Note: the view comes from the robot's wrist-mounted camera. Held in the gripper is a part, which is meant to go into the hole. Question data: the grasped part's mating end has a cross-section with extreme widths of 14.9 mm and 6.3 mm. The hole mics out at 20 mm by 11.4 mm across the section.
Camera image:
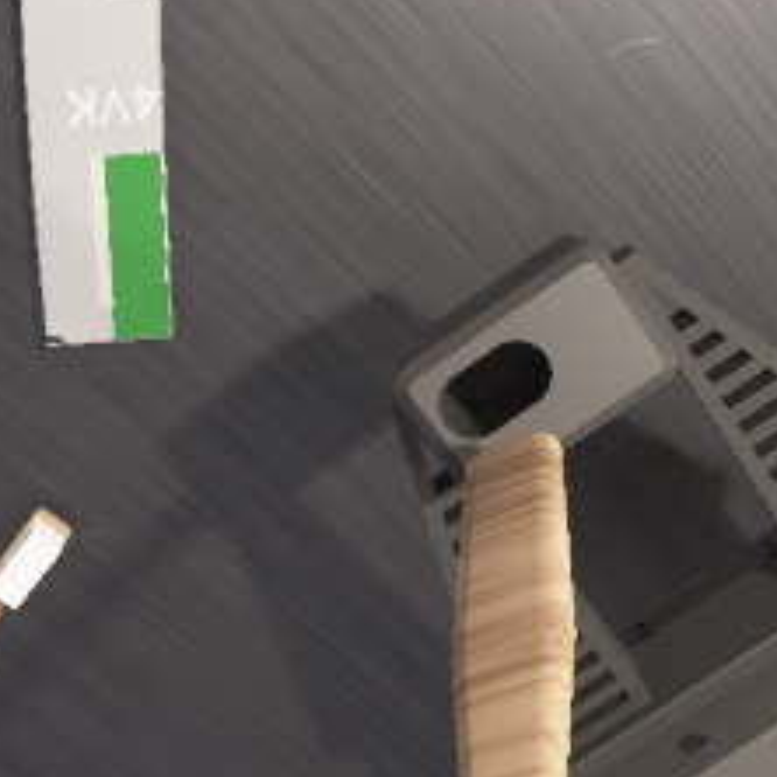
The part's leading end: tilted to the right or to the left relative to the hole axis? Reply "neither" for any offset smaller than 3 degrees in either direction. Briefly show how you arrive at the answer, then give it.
Leading end at [513, 451]
50 mm back along its center line: [513, 613]
If it were straight, that would be at [529, 541]
The difference has a component of 15.9 px to the left
At about 8.4 px/mm, that's 15.9 / 8.4 = 1.9 mm
Its rear end leans asin(1.9 / 50) = 2° that way, so its leading end points to the right
=> neither
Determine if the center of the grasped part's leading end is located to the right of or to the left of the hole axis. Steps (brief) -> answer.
Leading end at [513, 451], hole at [494, 389]
Gap along the axis ≈ 16.0 mm
Pushed straight in, it lands at [509, 430]
Its miss has a component of 14.3 px to the right
Scale that way ≈ 6.2 px/mm
Offset = 14.3 / 6.2 = 2.3 mm
=> right
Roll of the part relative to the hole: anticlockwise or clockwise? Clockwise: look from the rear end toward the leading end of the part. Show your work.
Across its leading end, its midline runs from [486, 461] to [540, 441]
Matched to the hole, that would run from [489, 466] to [537, 435]
So it's rolled about 12° clockwise
=> clockwise
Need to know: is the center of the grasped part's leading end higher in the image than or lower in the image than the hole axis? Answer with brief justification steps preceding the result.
Leading end at [513, 451], hole at [494, 389]
Gap along the axis ≈ 16.0 mm
Pushed straight in, it lands at [509, 430]
Its miss has a component of 40.7 px toward the bottom of the picture
Scale that way ≈ 5.99 px/mm
Offset = 40.7 / 5.99 = 6.8 mm
=> lower
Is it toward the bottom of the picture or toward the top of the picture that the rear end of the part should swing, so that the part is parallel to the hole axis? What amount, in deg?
11 degrees up
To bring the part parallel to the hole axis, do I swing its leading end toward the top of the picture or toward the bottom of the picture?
down
